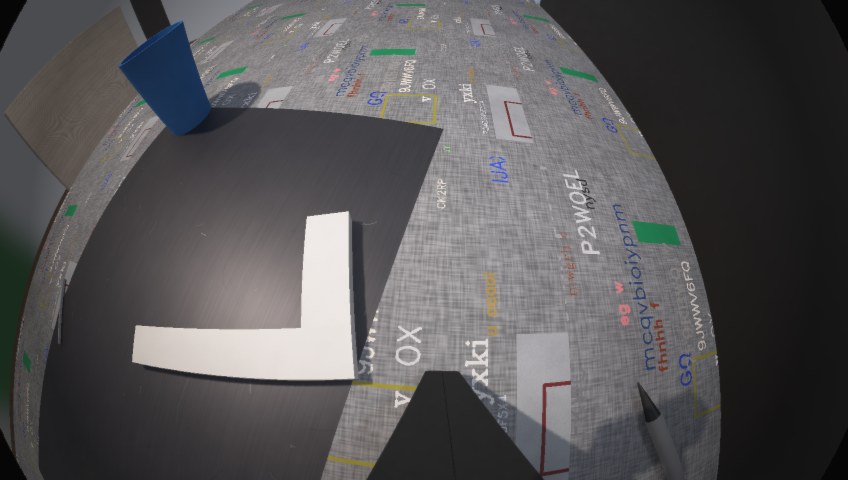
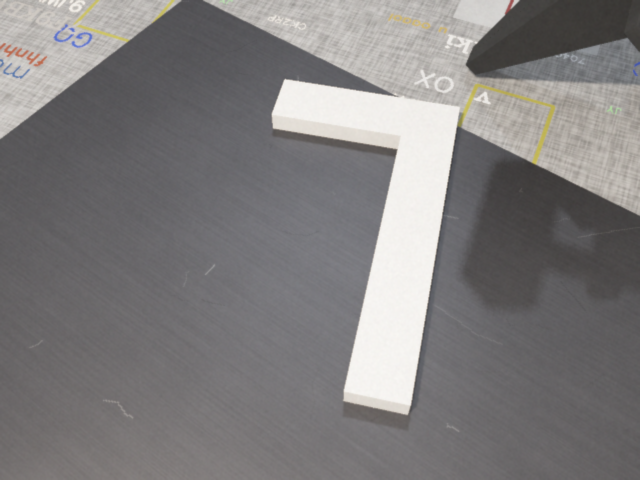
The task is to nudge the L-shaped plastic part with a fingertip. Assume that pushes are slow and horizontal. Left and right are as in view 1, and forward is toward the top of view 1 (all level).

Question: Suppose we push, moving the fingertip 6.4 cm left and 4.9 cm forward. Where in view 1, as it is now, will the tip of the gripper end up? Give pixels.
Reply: [320, 279]

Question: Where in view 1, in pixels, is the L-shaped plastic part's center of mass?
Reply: [247, 330]

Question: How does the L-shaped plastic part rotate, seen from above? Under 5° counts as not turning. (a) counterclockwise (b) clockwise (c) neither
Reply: a

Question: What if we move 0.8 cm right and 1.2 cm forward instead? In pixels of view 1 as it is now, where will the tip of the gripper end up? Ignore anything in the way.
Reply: [457, 351]

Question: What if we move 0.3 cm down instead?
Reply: [441, 376]
